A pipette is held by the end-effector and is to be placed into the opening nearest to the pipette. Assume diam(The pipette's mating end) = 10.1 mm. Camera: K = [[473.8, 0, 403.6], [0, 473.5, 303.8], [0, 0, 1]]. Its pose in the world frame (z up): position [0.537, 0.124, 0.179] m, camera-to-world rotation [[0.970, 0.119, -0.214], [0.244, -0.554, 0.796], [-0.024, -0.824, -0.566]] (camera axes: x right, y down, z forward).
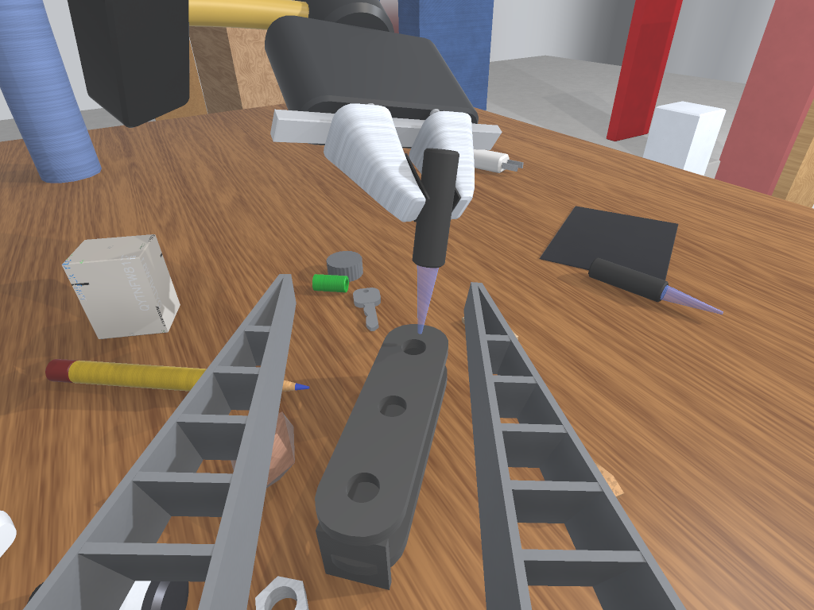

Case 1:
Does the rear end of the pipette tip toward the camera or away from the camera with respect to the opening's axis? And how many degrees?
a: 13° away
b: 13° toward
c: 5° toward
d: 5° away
a
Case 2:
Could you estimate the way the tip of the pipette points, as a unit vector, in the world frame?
[-0.06, -0.25, -0.97]
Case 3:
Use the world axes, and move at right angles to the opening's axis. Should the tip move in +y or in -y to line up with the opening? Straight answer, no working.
-y
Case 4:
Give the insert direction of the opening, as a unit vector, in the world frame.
[0.00, 0.00, -1.00]
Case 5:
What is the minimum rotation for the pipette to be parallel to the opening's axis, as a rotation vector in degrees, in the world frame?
[14, -4, 0]
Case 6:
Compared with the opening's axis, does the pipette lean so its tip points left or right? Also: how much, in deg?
Left, 7°
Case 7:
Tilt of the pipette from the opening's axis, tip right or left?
Left
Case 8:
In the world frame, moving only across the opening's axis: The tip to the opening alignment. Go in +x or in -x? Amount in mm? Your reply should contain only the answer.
-x, 2 mm
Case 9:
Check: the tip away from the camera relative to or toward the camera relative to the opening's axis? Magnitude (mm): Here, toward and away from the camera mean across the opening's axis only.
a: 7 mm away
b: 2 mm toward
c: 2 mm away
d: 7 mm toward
c
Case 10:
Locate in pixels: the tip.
(419, 333)
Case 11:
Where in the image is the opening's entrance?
(413, 346)
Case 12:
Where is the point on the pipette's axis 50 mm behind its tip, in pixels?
(432, 229)
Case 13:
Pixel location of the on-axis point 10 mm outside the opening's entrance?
(413, 330)
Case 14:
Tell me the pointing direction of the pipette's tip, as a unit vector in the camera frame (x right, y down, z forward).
[-0.10, 0.93, 0.36]
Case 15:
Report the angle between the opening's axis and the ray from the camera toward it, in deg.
50°
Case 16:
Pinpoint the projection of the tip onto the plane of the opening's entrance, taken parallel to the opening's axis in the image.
(419, 343)
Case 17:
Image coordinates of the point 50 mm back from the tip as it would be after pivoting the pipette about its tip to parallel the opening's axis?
(419, 237)
